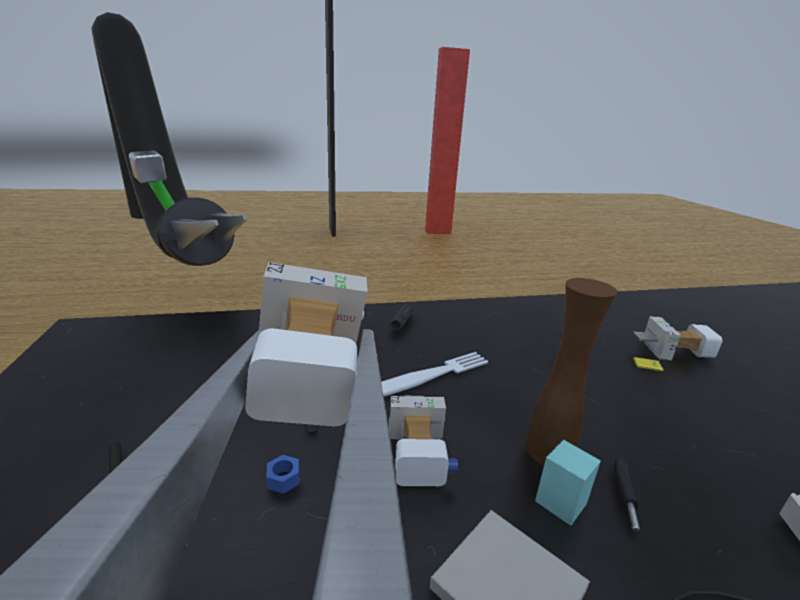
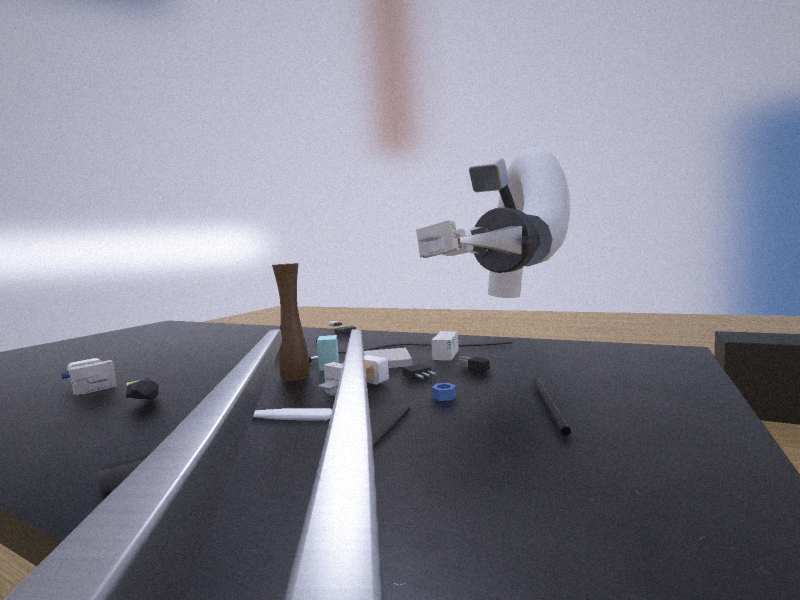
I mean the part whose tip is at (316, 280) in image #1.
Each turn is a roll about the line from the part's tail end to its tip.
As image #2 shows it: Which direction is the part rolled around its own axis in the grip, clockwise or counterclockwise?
counterclockwise
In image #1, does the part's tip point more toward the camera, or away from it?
away
